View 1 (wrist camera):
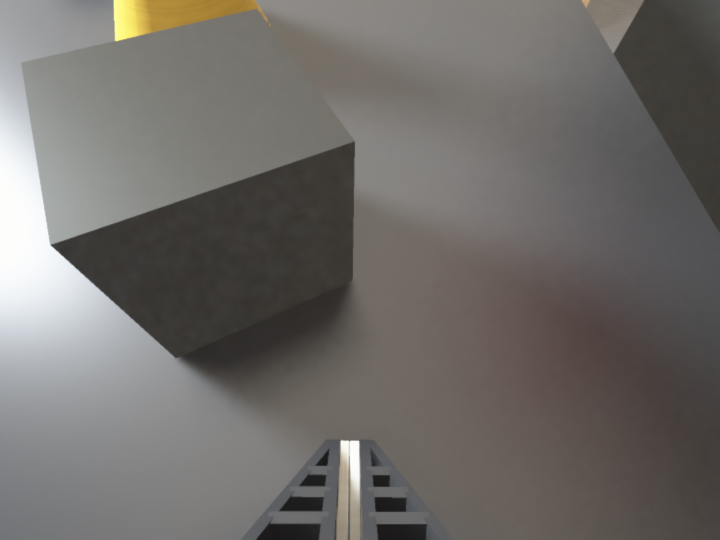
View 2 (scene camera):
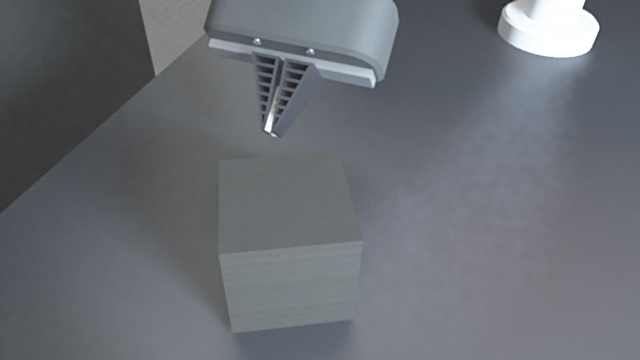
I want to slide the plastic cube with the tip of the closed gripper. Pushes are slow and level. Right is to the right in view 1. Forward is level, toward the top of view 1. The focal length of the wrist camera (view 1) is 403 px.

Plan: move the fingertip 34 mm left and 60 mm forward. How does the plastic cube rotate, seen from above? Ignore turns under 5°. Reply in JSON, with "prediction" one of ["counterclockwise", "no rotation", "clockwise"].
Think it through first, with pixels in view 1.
The push goes from (349, 473) to (226, 221).
In view 1, it goes mostly up.
The center of mass is at (214, 190). Projected to the push's height, it's at (211, 181).
The push's line passes through the center of mass.
Pushing up, through the center of mass, slides it with almost no turn.
Answer: {"prediction": "no rotation"}

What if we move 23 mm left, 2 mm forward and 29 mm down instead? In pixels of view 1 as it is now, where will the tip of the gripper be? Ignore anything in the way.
(260, 474)
